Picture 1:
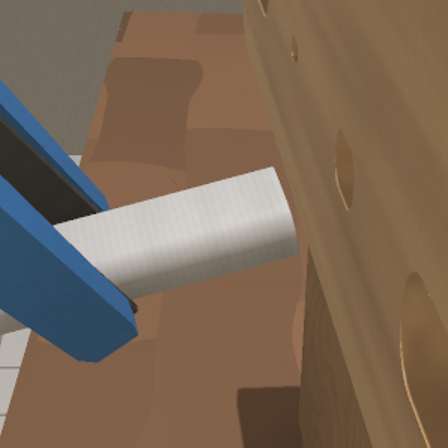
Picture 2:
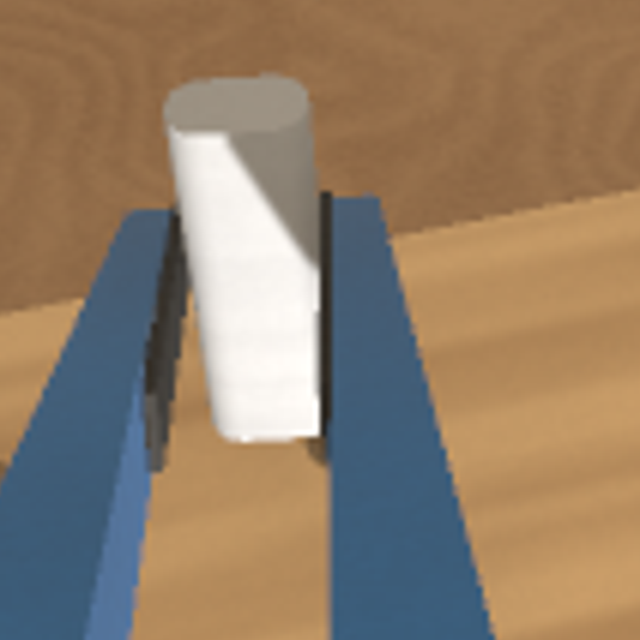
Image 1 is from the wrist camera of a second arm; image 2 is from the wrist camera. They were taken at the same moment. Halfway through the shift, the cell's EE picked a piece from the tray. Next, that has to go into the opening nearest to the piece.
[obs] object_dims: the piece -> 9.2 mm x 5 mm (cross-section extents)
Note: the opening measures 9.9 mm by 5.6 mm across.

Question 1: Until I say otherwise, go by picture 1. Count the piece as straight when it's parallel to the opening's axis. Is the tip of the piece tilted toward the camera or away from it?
toward
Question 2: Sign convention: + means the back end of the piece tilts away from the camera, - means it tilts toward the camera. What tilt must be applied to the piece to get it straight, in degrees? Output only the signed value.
-2
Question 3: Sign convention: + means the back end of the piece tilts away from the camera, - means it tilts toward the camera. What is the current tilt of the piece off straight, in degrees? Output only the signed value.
+2
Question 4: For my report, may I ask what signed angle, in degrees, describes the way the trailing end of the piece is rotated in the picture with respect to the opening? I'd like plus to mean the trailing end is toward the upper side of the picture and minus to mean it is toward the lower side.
-13°
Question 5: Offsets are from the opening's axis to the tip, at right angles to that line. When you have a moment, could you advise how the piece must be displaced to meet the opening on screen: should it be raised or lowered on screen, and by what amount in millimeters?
Raised, 3.4 mm
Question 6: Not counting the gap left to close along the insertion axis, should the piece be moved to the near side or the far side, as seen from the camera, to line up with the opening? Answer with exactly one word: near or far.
far
